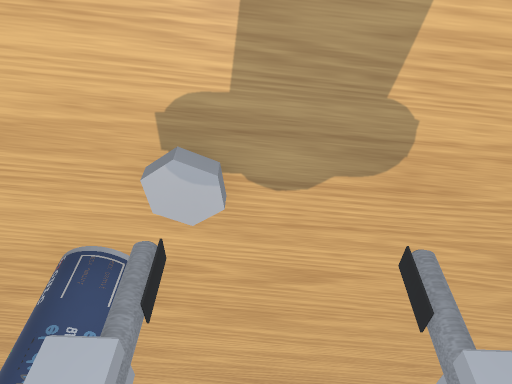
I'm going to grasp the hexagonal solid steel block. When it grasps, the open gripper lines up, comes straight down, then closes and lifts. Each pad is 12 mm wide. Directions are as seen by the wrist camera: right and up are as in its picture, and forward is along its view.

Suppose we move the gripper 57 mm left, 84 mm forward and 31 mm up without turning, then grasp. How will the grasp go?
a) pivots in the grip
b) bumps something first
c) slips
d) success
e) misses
d

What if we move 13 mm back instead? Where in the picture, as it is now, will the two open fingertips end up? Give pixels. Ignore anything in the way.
(155, 253) and (416, 262)

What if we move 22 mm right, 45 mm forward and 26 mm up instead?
(228, 184) and (410, 189)

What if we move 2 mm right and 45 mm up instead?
(170, 134) and (408, 140)

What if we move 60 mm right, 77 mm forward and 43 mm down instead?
(294, 299) and (450, 305)

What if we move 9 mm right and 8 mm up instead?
(187, 228) and (425, 236)

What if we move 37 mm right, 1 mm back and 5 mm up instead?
(257, 236) and (497, 244)

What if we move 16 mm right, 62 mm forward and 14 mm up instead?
(220, 206) and (386, 211)

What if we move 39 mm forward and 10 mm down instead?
(183, 256) and (370, 262)
